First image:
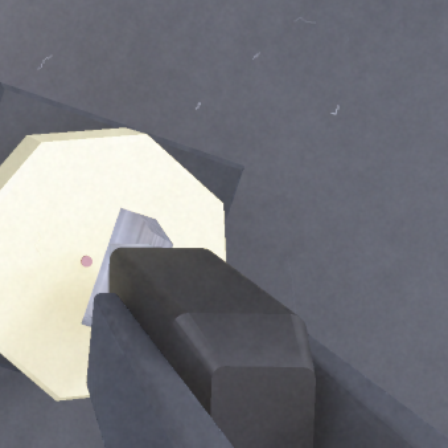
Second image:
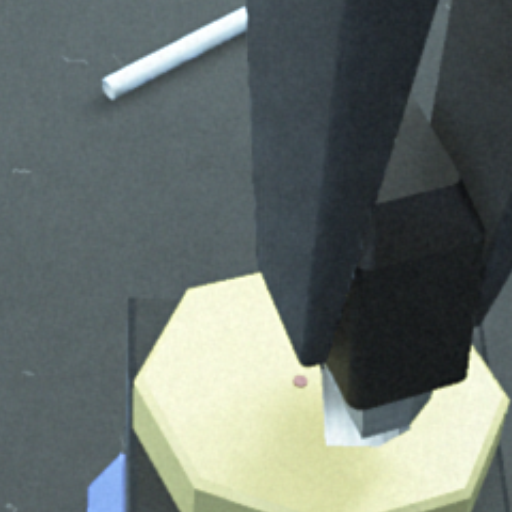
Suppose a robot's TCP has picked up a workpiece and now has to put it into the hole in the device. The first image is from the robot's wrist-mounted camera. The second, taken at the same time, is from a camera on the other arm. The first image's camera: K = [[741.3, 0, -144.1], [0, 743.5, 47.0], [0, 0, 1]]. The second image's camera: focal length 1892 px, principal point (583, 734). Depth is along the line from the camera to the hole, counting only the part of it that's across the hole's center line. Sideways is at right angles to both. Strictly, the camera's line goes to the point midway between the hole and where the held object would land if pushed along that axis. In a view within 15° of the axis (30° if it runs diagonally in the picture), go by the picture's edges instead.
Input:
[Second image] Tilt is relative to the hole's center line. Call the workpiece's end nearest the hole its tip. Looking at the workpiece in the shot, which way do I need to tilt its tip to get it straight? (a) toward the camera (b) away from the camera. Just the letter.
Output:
a

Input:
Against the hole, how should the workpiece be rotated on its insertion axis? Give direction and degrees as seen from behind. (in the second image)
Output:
Clockwise 19°

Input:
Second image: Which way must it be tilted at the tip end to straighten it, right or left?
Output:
left

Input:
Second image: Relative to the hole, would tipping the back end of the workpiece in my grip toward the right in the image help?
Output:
Yes

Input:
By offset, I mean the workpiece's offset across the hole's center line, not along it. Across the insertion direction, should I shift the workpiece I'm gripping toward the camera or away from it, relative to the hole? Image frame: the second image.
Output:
I should shift it away from the camera.
